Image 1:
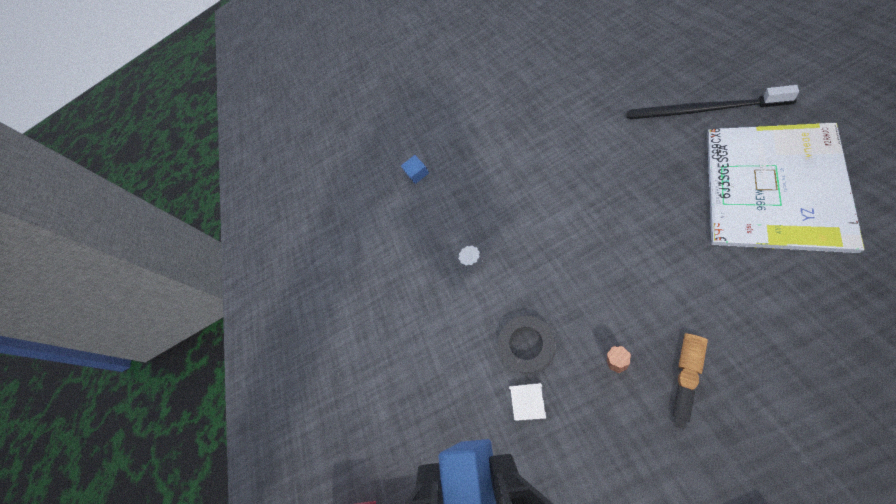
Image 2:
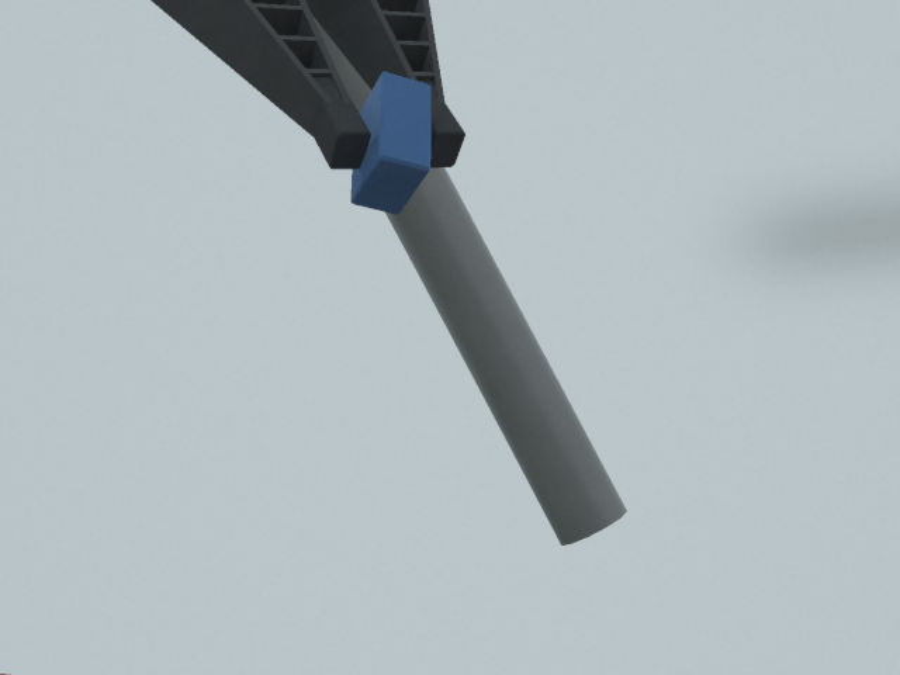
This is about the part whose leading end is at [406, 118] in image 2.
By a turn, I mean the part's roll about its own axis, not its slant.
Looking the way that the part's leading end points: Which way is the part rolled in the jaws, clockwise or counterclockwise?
counterclockwise

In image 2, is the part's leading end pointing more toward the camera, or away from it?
toward
